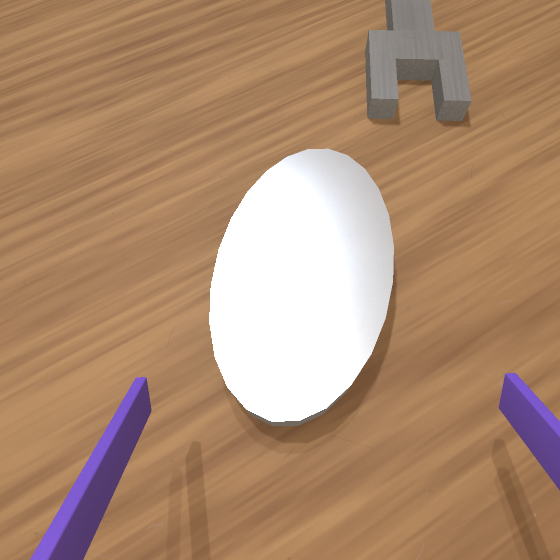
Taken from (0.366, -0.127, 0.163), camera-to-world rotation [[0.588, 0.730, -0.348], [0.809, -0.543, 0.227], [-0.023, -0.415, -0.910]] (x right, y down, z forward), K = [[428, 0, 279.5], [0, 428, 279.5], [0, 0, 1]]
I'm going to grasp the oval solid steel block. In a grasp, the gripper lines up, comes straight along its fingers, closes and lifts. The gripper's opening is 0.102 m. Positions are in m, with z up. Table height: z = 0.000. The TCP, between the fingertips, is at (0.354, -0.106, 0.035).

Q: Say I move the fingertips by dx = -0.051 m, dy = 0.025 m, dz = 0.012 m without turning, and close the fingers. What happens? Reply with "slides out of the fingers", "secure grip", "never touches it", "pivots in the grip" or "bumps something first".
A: never touches it

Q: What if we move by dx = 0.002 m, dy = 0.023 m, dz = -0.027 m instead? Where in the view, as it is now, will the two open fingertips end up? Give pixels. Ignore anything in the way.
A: (230, 372) and (514, 369)

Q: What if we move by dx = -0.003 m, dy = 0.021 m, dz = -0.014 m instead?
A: (212, 354) and (518, 350)

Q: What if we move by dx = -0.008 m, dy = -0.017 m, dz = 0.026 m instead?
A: (36, 392) and (472, 387)

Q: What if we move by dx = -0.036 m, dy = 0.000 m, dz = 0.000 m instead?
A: (95, 301) and (413, 296)

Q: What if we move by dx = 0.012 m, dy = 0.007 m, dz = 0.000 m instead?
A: (191, 413) and (549, 409)

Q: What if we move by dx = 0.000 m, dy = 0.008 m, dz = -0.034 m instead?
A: (195, 396) and (472, 394)
